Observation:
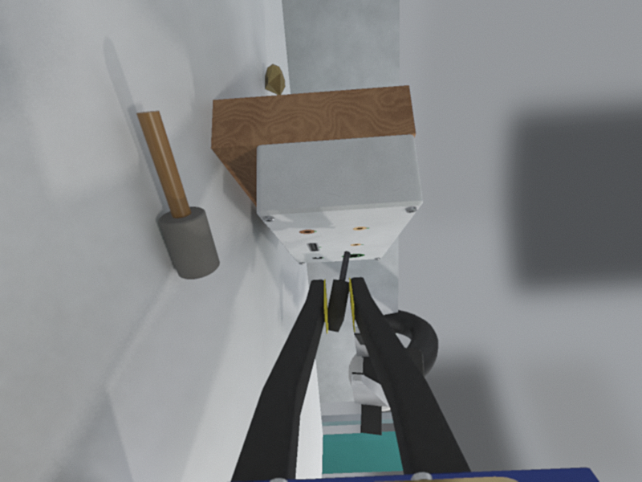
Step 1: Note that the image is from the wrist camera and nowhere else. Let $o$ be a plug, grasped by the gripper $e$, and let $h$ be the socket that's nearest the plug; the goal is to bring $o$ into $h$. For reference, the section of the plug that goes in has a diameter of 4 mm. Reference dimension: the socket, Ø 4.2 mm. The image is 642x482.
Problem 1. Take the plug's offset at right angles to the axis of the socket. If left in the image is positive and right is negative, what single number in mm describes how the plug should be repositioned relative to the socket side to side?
-8.3 mm

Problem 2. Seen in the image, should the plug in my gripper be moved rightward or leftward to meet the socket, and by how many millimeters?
Rightward, 8.3 mm

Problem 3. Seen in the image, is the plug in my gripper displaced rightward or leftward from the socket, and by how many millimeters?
Leftward, 8.3 mm

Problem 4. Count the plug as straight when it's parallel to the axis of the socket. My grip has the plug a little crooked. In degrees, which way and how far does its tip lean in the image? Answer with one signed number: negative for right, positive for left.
-14°

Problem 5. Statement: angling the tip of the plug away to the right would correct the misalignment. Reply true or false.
false

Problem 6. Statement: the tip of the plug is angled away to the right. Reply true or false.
true
